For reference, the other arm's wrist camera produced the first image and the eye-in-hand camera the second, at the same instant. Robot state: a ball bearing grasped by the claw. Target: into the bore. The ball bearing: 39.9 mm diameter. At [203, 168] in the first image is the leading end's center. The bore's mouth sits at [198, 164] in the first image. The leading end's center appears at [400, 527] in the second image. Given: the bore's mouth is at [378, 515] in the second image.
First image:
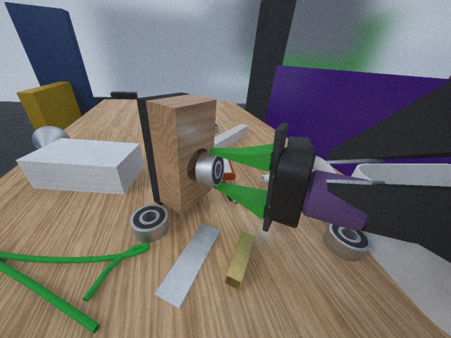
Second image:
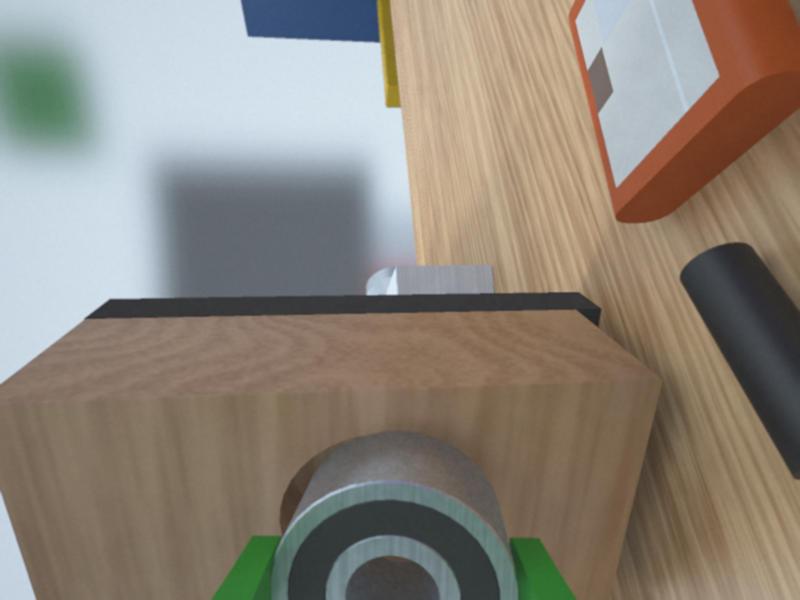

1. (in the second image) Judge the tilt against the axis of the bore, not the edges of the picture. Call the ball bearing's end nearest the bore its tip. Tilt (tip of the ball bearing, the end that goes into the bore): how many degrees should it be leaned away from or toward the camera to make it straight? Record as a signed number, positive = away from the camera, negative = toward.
-13°
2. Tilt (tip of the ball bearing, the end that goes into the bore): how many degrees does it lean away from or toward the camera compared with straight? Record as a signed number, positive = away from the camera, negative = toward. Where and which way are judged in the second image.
13°
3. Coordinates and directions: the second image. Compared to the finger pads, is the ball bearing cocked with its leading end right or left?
Right
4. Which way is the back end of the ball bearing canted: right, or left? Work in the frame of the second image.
It's canted left.
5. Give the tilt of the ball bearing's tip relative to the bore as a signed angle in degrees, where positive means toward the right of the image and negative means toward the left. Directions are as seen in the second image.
+9°
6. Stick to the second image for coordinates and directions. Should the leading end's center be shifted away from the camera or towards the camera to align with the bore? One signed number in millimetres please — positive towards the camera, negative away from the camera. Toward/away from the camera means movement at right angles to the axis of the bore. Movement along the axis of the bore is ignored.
-1.8
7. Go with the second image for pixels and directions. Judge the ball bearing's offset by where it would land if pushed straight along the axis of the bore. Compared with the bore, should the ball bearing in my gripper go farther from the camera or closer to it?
It should go farther from the camera.
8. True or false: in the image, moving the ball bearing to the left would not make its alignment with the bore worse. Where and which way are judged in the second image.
True
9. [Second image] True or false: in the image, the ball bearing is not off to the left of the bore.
True
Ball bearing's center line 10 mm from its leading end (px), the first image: [211, 169]
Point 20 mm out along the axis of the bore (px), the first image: [212, 170]
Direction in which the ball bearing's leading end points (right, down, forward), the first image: [-0.92, -0.09, 0.38]
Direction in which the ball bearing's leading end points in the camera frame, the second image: [0.07, -0.14, 0.99]
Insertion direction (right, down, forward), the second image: [-0.11, -0.35, 0.93]
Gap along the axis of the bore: 5.6 mm
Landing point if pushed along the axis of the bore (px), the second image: [397, 505]
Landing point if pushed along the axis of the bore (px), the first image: [199, 166]
